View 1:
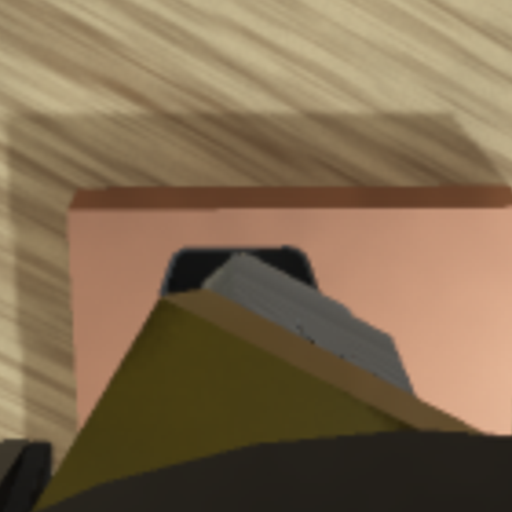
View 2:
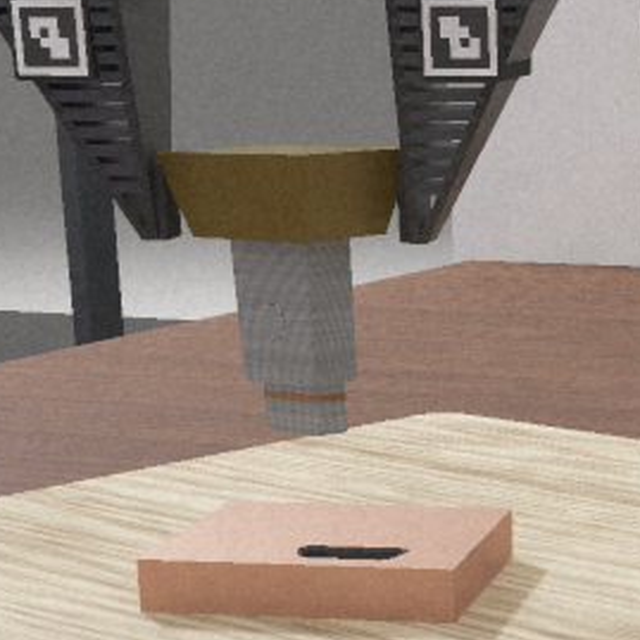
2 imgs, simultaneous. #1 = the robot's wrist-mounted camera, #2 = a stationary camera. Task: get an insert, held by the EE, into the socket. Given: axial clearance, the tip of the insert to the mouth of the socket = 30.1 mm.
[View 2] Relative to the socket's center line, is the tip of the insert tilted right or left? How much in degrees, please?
1.3° right
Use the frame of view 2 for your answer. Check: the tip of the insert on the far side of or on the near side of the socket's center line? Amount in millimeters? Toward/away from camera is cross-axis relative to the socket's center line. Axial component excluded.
6.5 mm to the near side
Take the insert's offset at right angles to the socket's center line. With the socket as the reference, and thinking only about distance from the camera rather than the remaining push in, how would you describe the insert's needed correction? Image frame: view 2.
Further from the camera
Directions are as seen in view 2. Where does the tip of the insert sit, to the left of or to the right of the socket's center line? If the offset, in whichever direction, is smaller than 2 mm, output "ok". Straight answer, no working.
left
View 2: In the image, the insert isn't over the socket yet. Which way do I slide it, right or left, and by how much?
Right, 8.6 mm
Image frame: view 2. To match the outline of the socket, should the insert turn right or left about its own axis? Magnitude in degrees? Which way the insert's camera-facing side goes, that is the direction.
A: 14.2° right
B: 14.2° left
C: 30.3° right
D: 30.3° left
C
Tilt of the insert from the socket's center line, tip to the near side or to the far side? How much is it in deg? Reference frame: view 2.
0.4° to the near side
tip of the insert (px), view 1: (284, 300)
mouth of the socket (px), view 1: (239, 280)
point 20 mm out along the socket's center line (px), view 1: (238, 330)
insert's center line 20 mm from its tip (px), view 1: (293, 364)
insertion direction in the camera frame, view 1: [-0.04, -0.28, 0.96]
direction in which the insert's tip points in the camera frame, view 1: [-0.06, -0.28, 0.96]
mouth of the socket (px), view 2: (350, 552)
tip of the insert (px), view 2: (304, 430)
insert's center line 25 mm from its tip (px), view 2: (295, 317)
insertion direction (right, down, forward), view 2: [0.00, 0.96, 0.29]
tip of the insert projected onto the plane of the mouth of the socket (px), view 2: (312, 561)
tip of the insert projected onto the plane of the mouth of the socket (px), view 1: (277, 228)
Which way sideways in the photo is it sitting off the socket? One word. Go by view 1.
right
